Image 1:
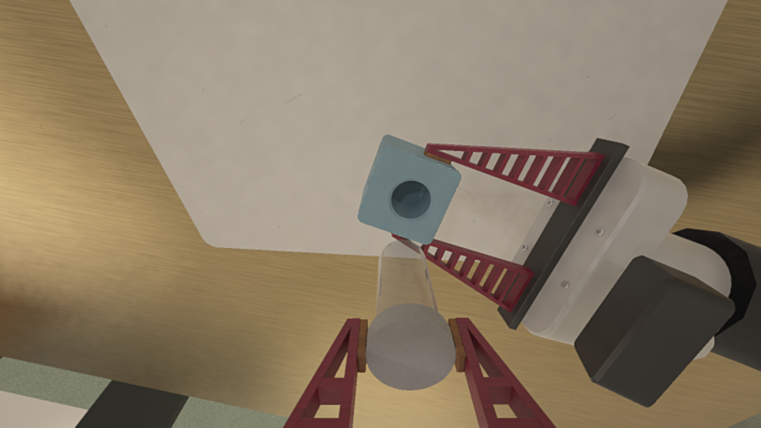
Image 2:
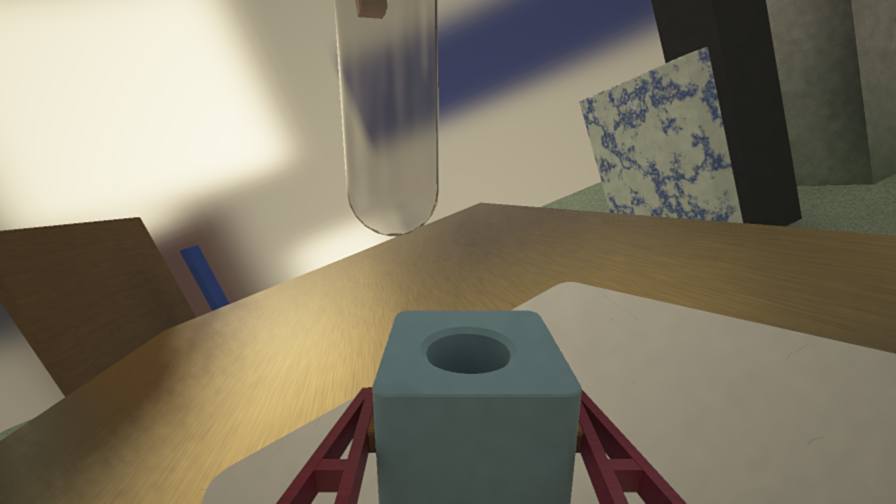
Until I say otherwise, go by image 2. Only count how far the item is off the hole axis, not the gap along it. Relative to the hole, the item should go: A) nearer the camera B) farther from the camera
A
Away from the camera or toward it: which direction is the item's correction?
Toward the camera.
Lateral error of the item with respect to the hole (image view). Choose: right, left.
Left
